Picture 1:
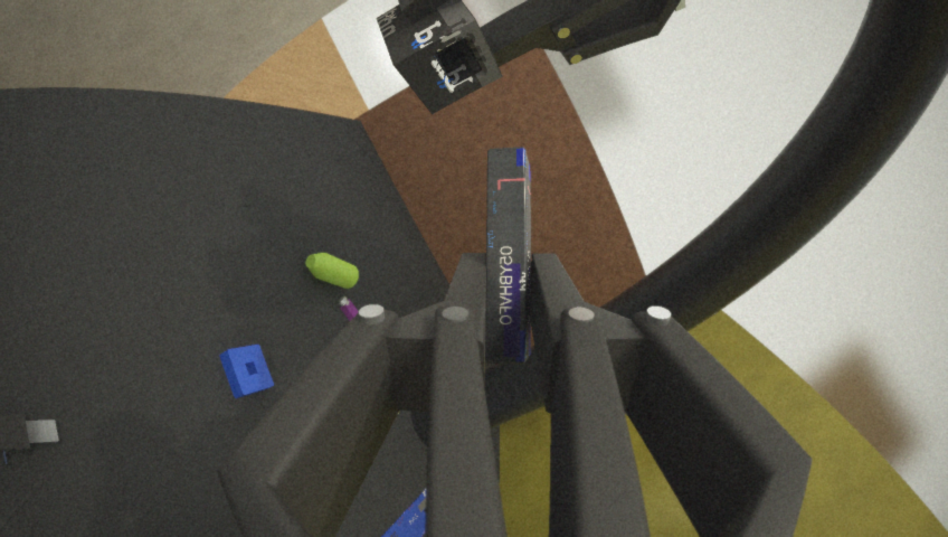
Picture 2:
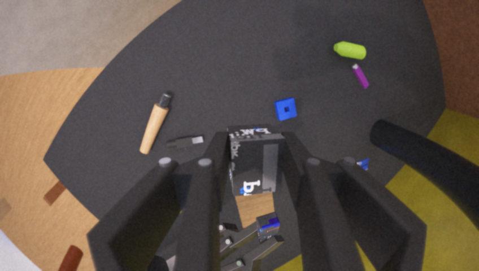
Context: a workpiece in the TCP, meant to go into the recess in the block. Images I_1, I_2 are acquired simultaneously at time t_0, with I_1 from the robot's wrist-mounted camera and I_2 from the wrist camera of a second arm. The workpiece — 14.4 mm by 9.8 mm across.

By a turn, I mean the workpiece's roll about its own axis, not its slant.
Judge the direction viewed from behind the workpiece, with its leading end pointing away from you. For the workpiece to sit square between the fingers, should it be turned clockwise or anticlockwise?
clockwise
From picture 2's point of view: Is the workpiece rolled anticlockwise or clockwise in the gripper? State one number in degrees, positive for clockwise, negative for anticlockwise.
11
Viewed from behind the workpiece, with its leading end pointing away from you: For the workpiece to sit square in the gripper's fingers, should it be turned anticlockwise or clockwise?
clockwise
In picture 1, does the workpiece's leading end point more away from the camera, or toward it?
away
